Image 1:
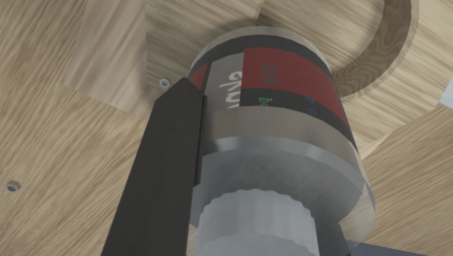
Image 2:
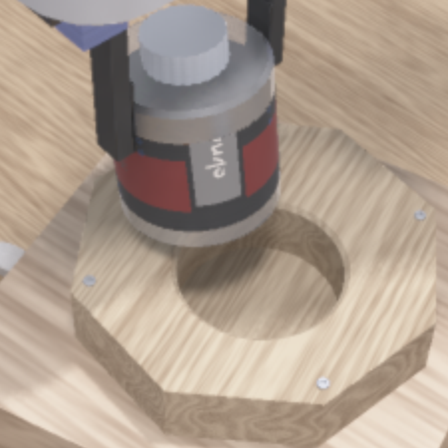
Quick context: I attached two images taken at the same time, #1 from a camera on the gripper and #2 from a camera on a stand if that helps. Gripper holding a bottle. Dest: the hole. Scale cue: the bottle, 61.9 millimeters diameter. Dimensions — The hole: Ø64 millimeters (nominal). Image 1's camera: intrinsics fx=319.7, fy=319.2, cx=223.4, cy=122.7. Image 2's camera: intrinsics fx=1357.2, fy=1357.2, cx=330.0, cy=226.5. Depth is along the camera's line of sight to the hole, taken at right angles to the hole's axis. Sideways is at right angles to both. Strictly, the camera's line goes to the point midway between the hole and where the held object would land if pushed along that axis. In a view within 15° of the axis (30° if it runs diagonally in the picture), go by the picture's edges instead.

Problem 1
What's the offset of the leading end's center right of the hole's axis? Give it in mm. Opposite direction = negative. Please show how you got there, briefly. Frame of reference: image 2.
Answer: Leading end at (201, 193), hole at (261, 266)
Gap along the axis ≈ 7.5 mm
Pushed straight in, it lands at (201, 206)
Its miss has a component of 62.0 px left
Scale that way ≈ 2.61 px/mm
Offset = 62.0 / 2.61 = 23.8 mm
=> -23.8

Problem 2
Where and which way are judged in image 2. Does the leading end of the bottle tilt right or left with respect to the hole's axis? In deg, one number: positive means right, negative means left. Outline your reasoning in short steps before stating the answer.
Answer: Leading end at (201, 193)
50 mm back along its center line: (189, 92)
If it were straight, that would be at (202, 101)
The difference has a component of 13.1 px left
At about 2.79 px/mm, that's 13.1 / 2.79 = 4.7 mm
Its rear end leans asin(4.7 / 50) = 5° that way, so its leading end points right
=> 5

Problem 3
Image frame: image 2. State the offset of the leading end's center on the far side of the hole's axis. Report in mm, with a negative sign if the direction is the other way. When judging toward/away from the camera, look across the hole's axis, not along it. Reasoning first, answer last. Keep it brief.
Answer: Image 2: leading end at (201, 193), hole at (261, 266)
Image 1: leading end at (258, 93), hole at (332, 36)
Let g be the gap along the axis, d the offset away from image 2's camera, and s the offset to the right in image 2
s ≈ -23.8 mm
In image 2 it looks 26.9 mm out along the axis: 0.62 g + 0.78 d + 0.03 s = 26.9
In image 1 it looks -2.4 mm out along the axis: 0.44 g - 0.68 d - 0.59 s = -2.4
Solving: g = 7.8 mm, d = 29.2 mm
=> 29.2

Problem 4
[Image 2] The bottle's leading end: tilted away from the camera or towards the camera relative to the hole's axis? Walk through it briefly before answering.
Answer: Leading end at (201, 193)
50 mm back along its center line: (189, 92)
If it were straight, that would be at (202, 101)
The difference has a component of 9.0 px away from the camera
At about 1.96 px/mm, that's 9.0 / 1.96 = 4.6 mm
Its rear end leans asin(4.6 / 50) = 5° that way, so its leading end points towards the camera
=> towards
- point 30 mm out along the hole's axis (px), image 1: (358, 65)
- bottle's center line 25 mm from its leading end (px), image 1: (257, 130)
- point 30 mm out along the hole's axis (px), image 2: (264, 215)
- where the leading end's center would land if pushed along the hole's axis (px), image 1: (256, 85)
